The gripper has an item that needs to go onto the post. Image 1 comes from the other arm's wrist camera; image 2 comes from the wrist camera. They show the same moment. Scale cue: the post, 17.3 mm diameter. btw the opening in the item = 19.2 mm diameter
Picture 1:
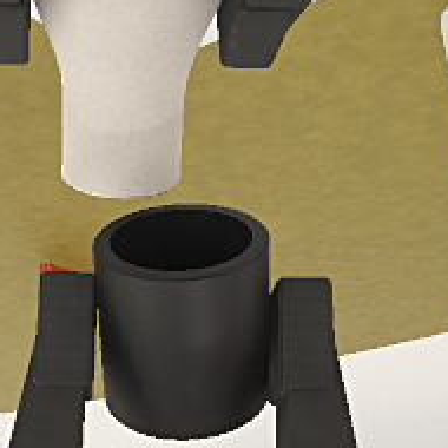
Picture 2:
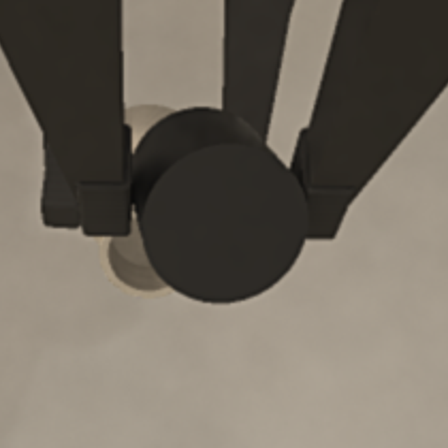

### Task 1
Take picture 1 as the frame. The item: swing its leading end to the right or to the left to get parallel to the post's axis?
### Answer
Right
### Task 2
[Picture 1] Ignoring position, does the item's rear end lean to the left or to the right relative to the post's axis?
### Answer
Right
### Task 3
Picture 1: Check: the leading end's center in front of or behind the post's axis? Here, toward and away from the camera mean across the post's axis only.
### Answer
In front
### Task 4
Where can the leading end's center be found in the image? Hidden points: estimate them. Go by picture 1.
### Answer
(180, 238)
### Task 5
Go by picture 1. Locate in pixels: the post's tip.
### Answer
(120, 177)
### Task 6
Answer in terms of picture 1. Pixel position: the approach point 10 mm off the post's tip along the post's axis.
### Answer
(118, 239)
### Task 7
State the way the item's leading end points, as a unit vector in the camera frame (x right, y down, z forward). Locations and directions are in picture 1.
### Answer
[-0.09, -0.96, -0.26]
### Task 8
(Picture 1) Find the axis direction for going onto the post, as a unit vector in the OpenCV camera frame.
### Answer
[0.01, -0.97, -0.26]
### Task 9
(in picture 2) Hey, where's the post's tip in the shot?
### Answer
(148, 253)
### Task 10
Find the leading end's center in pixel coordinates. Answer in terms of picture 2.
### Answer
(199, 176)
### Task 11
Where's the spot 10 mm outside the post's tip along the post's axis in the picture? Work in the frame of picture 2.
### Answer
(148, 275)
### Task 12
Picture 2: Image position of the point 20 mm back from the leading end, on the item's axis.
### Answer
(220, 215)
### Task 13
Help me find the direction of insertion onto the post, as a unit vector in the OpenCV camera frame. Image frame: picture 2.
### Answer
[0.00, -0.34, 0.94]
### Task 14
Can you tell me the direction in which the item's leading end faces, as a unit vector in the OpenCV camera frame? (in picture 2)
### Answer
[-0.10, -0.35, 0.93]
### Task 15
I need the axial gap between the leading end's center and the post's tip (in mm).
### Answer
2.7 mm
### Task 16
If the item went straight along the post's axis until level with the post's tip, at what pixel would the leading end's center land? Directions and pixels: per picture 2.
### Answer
(198, 172)
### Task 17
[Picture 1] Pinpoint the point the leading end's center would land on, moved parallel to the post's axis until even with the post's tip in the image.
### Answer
(182, 219)
